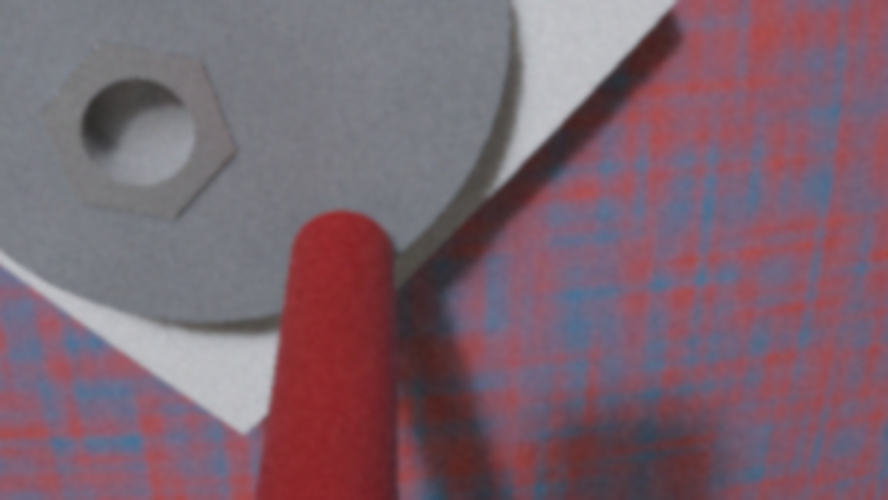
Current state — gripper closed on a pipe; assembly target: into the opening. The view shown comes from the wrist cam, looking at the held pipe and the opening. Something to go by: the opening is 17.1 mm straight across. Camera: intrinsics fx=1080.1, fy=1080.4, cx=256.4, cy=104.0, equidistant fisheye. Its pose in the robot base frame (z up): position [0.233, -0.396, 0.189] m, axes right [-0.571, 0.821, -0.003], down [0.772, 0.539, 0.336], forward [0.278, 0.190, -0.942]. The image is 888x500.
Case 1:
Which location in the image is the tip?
(342, 256)

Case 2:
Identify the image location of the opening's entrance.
(137, 132)

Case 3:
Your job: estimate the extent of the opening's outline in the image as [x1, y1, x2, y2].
[80, 78, 194, 185]

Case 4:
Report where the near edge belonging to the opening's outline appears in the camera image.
(137, 78)

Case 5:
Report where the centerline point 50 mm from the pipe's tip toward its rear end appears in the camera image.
(329, 470)

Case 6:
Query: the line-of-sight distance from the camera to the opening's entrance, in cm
16.1 cm

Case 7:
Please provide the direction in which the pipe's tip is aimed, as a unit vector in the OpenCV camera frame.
[0.10, -0.37, 0.92]

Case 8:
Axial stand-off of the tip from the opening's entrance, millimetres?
1.8 mm

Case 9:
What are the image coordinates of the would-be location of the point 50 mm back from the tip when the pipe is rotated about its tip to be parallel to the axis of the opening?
(371, 459)

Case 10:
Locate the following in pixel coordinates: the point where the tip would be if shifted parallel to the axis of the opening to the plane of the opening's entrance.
(341, 250)

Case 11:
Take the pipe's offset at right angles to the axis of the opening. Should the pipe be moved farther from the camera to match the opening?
No

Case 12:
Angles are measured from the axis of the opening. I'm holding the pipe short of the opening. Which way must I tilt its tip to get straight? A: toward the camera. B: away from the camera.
B

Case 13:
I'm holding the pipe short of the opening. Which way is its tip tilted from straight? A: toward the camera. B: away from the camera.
A

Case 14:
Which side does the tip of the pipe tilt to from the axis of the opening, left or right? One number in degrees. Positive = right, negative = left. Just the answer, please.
5

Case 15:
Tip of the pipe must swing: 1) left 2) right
1

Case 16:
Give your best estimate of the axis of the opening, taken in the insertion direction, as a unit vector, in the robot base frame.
[0.00, 0.00, -1.00]

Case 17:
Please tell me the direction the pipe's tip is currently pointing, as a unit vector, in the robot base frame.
[-0.08, 0.06, -0.99]
